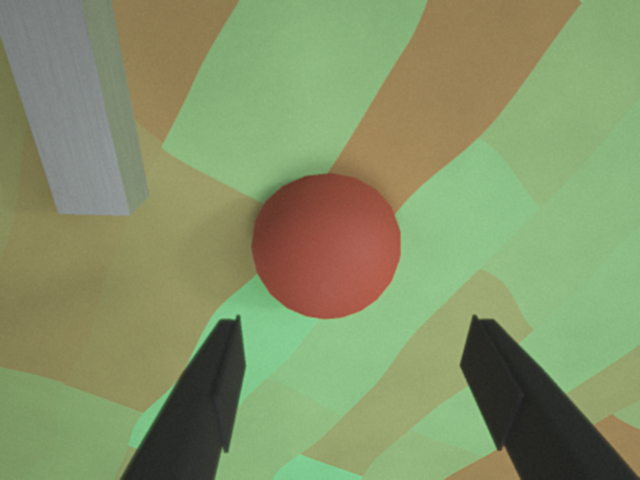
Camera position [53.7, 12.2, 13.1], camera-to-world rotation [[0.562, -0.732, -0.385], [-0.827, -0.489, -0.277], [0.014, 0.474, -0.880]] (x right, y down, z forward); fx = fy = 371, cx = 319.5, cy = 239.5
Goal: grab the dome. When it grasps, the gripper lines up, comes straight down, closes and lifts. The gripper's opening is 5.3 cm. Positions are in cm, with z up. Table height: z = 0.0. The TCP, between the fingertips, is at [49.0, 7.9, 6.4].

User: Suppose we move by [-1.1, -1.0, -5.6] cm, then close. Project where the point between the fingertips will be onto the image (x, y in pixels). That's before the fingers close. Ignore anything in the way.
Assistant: [345, 266]

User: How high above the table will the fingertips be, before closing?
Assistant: 0.8 cm

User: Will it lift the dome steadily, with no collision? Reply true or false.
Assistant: false

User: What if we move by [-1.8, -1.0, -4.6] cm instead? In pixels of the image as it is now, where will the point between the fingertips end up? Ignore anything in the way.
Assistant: [335, 293]

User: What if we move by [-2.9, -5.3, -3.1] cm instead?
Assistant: [413, 386]

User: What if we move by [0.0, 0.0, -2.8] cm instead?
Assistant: [346, 276]

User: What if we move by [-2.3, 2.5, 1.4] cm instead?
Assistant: [198, 409]

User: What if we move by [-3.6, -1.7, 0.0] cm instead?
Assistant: [328, 443]

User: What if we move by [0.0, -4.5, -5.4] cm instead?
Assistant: [430, 290]

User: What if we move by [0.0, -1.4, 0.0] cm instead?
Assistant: [399, 363]
